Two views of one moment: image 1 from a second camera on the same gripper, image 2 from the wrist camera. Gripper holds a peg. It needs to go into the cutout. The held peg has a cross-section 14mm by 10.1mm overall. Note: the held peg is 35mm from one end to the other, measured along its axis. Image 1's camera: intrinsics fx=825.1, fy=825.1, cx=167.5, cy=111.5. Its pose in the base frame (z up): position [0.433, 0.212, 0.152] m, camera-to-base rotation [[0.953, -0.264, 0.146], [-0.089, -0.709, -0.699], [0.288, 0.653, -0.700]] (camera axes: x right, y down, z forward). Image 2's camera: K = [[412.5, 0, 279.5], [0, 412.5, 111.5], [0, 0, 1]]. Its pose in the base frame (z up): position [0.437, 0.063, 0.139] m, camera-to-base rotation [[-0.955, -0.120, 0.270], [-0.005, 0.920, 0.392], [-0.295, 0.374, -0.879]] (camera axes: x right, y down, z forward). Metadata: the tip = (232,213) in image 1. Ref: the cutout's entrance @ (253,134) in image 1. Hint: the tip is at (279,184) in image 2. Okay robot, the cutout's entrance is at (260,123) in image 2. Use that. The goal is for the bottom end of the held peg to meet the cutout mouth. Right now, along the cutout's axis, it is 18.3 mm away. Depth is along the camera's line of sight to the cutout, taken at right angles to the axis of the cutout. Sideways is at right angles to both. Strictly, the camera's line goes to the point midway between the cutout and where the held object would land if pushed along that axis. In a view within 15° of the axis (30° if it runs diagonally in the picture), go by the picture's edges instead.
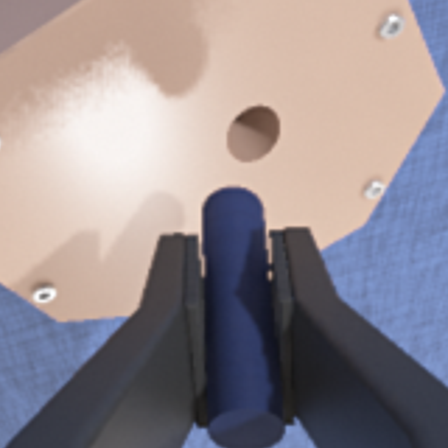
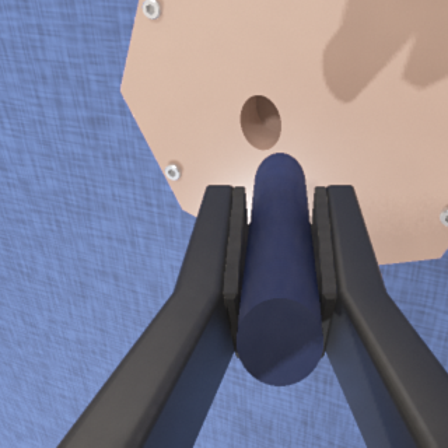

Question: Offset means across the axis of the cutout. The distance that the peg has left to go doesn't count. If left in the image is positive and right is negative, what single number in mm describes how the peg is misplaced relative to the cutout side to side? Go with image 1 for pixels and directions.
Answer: +9.1 mm

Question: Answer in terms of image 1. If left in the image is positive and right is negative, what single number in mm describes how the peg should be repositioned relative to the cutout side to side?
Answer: -9.1 mm

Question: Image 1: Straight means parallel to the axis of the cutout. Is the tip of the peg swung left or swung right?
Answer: It's swung right.
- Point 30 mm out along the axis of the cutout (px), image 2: (202,192)
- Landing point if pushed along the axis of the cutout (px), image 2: (303,143)
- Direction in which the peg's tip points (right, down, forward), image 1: [0.00, -0.72, 0.69]
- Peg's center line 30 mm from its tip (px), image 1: (244,394)
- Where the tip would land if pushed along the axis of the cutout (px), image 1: (196,136)
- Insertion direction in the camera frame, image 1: [-0.29, -0.65, 0.70]
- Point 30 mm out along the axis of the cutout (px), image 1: (323,265)

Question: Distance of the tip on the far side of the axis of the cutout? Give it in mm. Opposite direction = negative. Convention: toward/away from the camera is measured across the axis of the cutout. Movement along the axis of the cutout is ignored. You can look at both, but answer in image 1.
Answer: -6.4

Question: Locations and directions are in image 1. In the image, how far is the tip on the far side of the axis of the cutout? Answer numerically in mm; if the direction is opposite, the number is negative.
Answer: -6.4
